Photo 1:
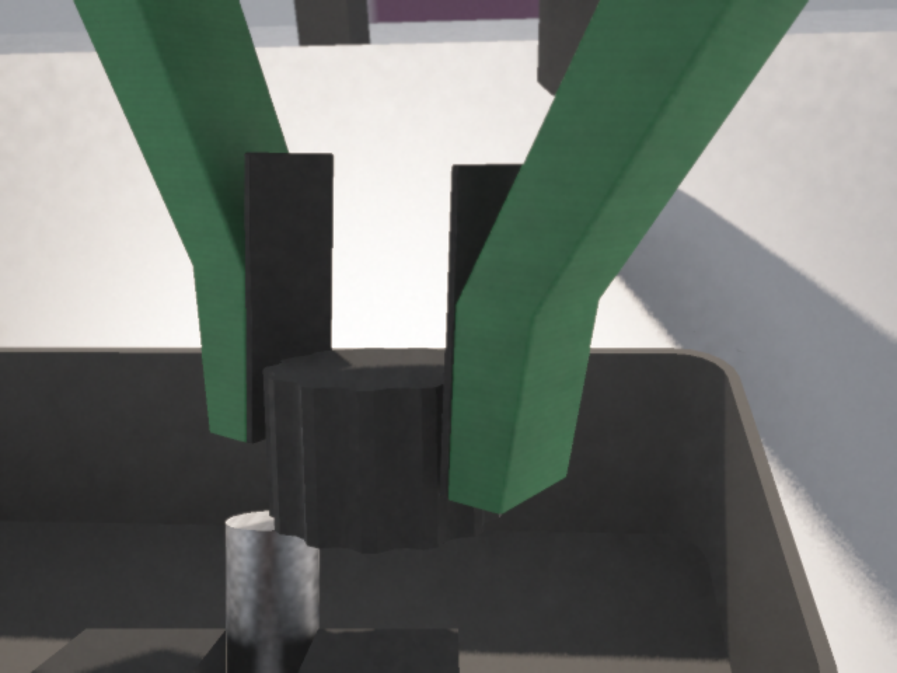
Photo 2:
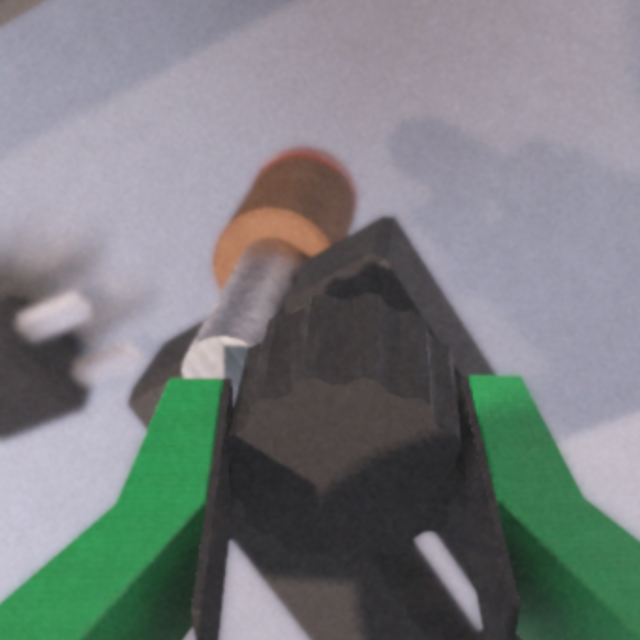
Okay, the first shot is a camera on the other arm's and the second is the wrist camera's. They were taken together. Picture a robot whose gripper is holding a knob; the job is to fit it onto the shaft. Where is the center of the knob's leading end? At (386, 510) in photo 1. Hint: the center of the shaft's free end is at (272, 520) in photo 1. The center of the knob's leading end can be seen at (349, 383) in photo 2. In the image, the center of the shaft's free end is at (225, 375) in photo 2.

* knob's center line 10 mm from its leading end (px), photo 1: (383, 400)
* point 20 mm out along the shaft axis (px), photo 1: (271, 310)
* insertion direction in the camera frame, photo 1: [0.00, 1.00, 0.03]
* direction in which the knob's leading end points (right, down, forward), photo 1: [0.01, 0.99, 0.16]
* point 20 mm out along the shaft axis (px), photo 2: (171, 496)
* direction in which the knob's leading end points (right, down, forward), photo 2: [0.04, -0.49, 0.87]
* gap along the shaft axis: 2.2 mm
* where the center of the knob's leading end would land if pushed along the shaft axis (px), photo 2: (351, 372)
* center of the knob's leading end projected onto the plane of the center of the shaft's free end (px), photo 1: (386, 534)
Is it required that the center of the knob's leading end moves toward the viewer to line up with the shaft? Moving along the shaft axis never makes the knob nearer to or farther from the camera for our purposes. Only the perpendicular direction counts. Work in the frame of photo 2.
no
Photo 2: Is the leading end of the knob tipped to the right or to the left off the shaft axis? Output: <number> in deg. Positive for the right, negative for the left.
-5
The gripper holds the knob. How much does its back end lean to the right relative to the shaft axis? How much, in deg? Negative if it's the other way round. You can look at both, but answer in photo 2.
5
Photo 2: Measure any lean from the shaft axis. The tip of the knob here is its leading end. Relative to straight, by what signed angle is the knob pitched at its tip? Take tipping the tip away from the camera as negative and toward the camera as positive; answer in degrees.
+5°
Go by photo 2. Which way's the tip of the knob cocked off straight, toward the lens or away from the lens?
Toward
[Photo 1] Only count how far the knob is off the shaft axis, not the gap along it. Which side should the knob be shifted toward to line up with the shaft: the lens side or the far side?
the far side
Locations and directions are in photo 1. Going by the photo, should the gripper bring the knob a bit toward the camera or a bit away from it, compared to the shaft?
A bit away from the camera, 7.4 mm.
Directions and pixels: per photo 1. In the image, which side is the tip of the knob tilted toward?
Right
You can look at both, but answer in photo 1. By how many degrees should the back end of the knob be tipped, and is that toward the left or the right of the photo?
2°, toward the right.
